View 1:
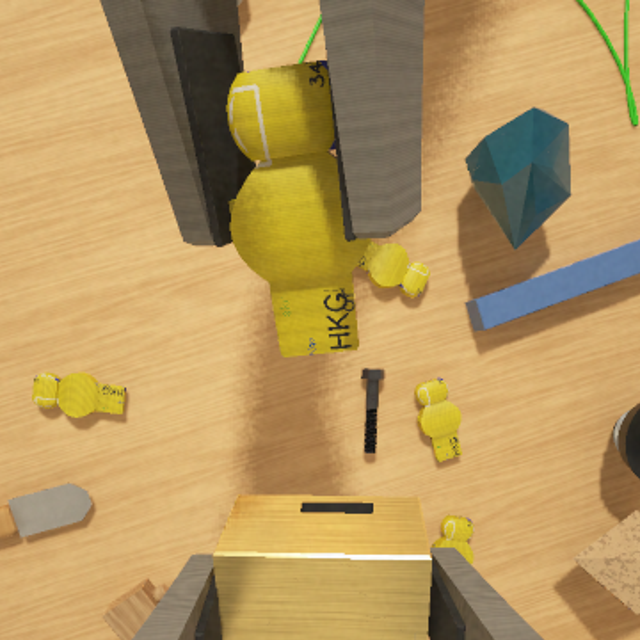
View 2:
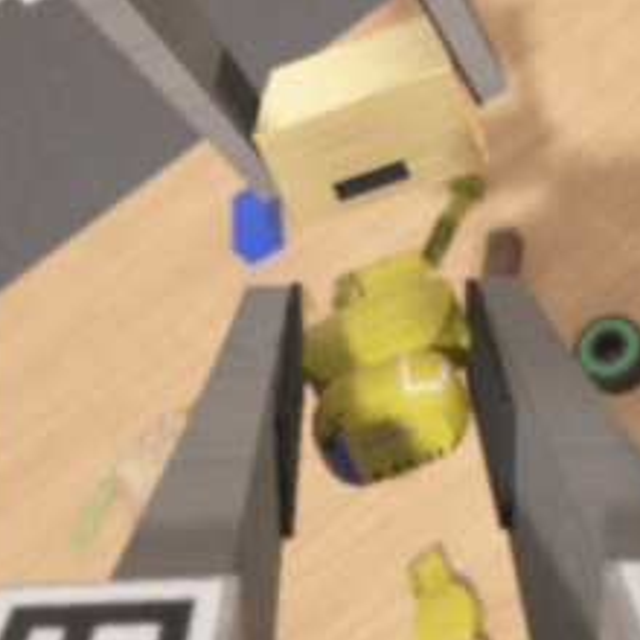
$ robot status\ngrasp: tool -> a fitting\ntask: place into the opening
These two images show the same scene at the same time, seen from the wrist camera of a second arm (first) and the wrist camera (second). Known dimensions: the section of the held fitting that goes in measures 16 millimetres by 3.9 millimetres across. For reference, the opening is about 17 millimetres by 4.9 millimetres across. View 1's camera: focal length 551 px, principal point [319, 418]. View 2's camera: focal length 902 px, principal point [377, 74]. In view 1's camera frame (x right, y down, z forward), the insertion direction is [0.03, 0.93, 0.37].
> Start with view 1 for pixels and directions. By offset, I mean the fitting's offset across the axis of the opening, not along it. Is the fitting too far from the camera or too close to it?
Too close to the camera, by 1.7 mm.

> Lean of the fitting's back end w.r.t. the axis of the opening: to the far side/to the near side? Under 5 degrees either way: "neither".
near side

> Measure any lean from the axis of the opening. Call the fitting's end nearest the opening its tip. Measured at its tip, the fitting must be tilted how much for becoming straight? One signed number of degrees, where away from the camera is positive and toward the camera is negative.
-7°

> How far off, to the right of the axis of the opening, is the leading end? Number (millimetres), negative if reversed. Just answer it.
-2.9

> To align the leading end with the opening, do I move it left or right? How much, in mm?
right, 2.9 mm

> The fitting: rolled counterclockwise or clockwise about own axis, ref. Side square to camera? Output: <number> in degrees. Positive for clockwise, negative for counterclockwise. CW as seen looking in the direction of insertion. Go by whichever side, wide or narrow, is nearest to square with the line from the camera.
6

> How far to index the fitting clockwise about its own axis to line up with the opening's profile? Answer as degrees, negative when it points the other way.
0

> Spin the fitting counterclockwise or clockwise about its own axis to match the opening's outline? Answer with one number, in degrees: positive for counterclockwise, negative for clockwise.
0

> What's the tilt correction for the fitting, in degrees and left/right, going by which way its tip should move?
6° left

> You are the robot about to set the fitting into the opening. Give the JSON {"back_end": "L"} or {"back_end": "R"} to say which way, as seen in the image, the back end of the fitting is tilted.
{"back_end": "L"}

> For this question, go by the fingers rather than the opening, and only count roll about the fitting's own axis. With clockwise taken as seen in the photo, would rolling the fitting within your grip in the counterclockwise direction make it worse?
Yes

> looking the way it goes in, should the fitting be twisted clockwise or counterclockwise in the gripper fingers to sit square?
clockwise
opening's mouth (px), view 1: [337, 507]
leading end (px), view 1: [320, 350]
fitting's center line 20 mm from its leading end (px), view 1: [307, 251]
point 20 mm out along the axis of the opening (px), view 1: [335, 428]
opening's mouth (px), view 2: [371, 181]
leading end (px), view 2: [378, 270]
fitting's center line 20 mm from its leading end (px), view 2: [383, 326]
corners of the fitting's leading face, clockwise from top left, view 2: [335, 276], [415, 245], [422, 263], [343, 294]
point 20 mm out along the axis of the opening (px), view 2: [369, 229]
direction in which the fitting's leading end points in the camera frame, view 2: [-0.03, -0.23, 0.97]
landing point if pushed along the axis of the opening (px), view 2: [380, 169]
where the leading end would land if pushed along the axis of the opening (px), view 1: [324, 511]

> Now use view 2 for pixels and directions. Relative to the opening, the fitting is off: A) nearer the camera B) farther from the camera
A

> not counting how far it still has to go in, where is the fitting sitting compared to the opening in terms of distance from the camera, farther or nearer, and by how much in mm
nearer, 2.8 mm
